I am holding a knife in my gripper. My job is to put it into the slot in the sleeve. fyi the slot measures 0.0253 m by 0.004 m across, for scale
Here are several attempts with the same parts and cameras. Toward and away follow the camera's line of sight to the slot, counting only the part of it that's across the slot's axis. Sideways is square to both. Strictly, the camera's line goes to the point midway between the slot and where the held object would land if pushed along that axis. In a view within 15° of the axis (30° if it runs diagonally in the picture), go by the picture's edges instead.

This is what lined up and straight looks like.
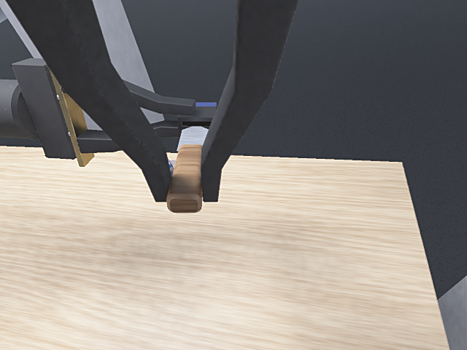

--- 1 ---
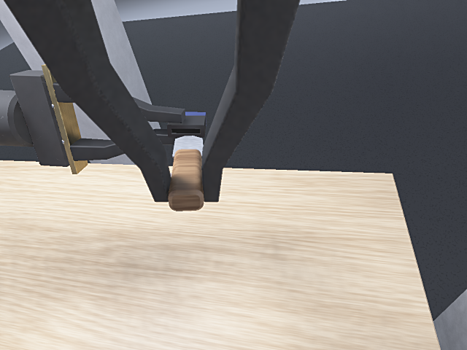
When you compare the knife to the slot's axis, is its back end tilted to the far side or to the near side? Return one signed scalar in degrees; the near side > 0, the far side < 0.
3.1
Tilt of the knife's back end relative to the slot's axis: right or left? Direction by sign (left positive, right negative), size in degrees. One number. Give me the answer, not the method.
-3.6
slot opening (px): [186, 131]

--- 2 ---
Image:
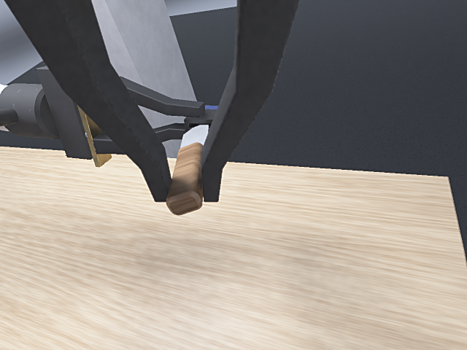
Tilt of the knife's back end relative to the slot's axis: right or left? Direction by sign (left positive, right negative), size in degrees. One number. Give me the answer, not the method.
-8.4
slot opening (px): [203, 126]

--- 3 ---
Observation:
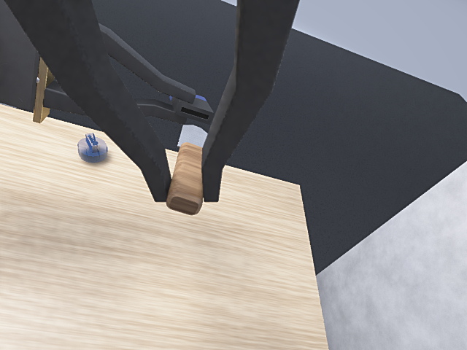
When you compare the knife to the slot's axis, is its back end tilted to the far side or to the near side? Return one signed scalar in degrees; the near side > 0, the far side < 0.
8.3
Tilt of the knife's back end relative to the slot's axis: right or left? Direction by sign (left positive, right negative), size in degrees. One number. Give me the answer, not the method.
12.8
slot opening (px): [195, 113]

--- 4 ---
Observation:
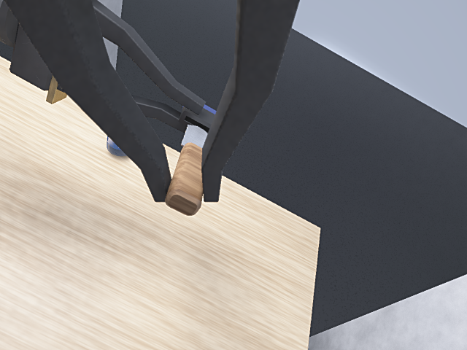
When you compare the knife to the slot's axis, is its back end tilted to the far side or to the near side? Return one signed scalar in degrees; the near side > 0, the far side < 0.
0.7
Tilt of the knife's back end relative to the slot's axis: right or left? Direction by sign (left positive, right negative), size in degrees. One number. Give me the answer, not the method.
2.4
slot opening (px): [198, 125]

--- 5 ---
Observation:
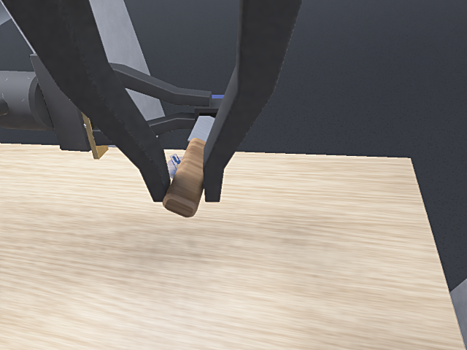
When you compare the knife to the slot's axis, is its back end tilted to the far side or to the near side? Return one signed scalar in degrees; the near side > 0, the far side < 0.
-6.2
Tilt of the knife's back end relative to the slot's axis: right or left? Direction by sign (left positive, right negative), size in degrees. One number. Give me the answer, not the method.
8.9
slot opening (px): [213, 115]

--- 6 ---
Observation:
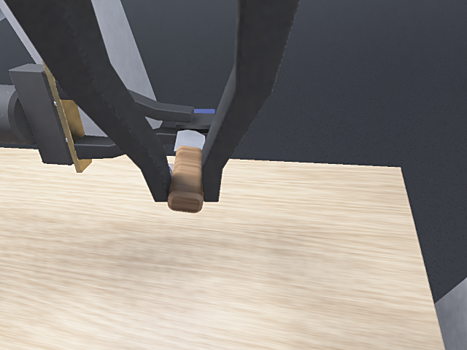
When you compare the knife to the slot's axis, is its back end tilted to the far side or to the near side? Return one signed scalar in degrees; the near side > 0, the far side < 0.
2.9
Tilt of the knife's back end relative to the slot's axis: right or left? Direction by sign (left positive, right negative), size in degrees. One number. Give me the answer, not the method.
-2.3
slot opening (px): [195, 131]

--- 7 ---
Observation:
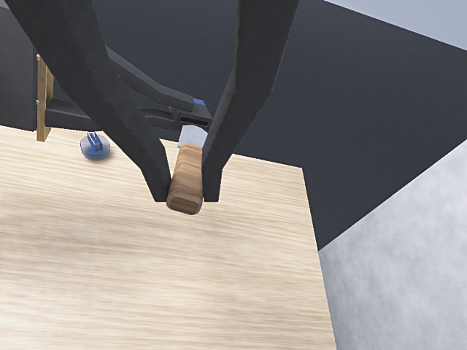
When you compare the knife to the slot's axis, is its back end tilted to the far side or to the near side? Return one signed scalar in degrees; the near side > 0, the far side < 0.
12.7
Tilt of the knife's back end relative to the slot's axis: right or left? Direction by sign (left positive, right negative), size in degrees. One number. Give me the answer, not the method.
12.8
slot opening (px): [194, 121]
